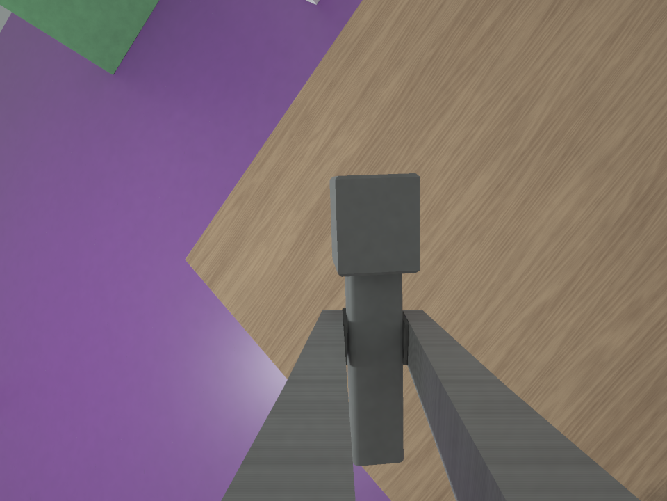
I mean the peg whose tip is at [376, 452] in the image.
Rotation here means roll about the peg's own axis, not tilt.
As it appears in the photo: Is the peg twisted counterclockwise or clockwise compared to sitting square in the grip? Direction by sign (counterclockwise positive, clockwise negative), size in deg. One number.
4
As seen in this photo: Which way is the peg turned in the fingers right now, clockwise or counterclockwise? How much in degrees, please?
Counterclockwise, 4°
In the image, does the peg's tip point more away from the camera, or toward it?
Away
